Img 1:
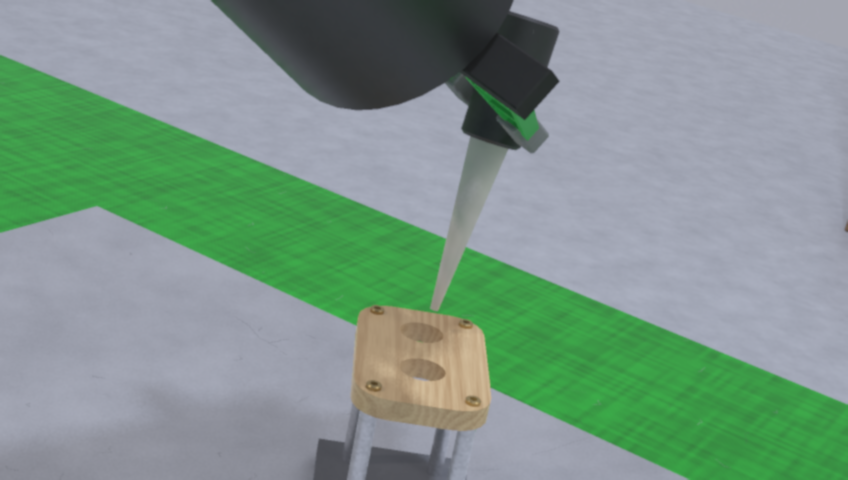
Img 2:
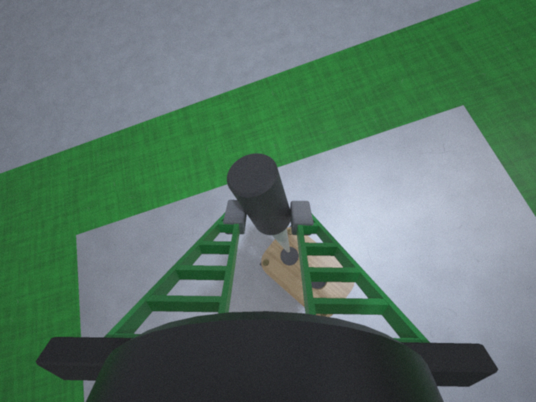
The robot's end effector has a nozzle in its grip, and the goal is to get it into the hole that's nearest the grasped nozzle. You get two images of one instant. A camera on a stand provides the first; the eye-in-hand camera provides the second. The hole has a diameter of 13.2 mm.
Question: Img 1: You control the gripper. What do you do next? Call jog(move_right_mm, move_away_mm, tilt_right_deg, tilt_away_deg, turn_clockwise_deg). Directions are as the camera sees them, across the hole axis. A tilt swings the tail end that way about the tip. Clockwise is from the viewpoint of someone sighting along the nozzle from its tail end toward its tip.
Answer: jog(-2.2, -2.2, -7, -13, 0)
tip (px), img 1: [434, 309]
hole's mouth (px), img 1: [421, 332]
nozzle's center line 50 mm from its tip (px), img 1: [486, 150]
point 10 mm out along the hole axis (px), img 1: [427, 302]
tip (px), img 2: [288, 250]
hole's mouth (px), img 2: [289, 255]
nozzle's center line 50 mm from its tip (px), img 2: [273, 220]
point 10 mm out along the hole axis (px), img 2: [288, 255]
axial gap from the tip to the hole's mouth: 7 mm
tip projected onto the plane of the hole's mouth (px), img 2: [288, 251]
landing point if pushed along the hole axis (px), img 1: [429, 330]
